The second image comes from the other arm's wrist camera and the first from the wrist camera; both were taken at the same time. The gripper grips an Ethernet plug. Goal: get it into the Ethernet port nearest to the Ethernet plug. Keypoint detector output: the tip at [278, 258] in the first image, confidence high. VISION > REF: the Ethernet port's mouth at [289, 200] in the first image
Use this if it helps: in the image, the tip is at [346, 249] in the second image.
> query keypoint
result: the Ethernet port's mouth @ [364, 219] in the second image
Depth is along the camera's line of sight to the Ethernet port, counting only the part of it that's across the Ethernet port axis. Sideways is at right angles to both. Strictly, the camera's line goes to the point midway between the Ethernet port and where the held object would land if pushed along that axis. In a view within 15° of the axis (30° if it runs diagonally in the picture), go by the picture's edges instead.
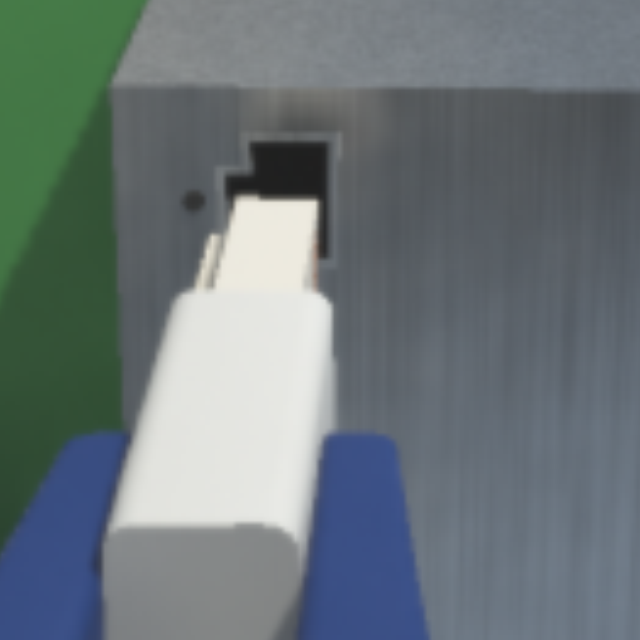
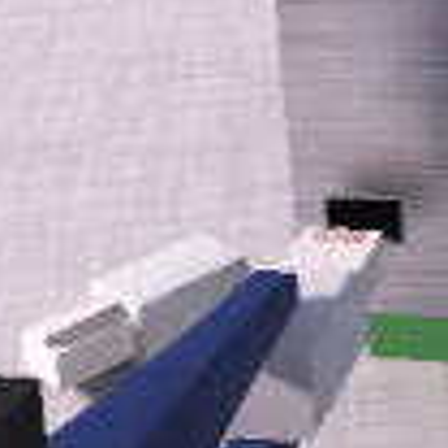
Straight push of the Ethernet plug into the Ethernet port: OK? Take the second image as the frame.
Yes. It's lined up and straight, so push it straight in.
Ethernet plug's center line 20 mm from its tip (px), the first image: [244, 425]
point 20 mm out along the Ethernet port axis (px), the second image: [320, 289]
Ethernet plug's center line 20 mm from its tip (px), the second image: [301, 322]
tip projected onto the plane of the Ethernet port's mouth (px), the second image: [364, 219]
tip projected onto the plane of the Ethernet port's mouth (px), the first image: [289, 200]
